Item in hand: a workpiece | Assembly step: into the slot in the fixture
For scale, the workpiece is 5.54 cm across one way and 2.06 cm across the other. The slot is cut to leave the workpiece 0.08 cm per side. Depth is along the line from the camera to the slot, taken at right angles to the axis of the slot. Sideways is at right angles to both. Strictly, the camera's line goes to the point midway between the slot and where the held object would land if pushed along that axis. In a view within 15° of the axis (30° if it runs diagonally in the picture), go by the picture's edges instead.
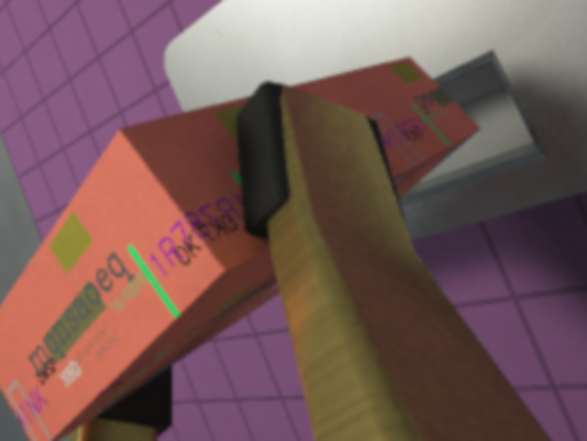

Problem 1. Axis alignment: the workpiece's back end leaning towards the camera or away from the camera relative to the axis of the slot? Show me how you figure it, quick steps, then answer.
If it were straight, the workpiece would be seen about 35° from end-on
It's seen about 30° from end-on
Its back end leans 35 - 30 = 5° towards the camera, so its leading end points away from the camera
Answer: Towards
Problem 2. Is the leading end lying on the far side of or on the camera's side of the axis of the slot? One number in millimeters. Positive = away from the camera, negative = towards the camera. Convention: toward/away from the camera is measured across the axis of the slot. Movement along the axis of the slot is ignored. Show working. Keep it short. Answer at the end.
Leading end at (357, 173), slot at (403, 150)
Gap along the axis ≈ 21.2 mm
Pushed straight in, it lands at (401, 151)
Its miss has a component of 2.2 px away from the camera
Scale that way ≈ 3.55 px/mm
Offset = 2.2 / 3.55 = 0.6 mm
Answer: 0.6
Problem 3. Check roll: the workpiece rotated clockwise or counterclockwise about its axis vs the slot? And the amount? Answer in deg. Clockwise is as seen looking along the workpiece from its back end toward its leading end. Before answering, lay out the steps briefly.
Across its leading end, its midline runs from (328, 139) to (388, 208)
Matched to the slot, that would run from (338, 132) to (376, 214)
So it's rolled about 18° counterclockwise
Answer: Counterclockwise, 18°
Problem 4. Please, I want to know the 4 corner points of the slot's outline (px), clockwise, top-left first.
(303, 148), (488, 61), (534, 152), (336, 220)
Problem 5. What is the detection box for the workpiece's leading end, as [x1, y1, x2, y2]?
[262, 56, 481, 271]
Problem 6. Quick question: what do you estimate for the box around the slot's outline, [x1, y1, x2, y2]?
[303, 61, 534, 220]
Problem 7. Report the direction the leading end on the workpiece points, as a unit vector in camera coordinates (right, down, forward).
[0.65, -0.19, 0.74]
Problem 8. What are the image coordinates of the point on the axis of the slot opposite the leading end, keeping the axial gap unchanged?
(359, 172)
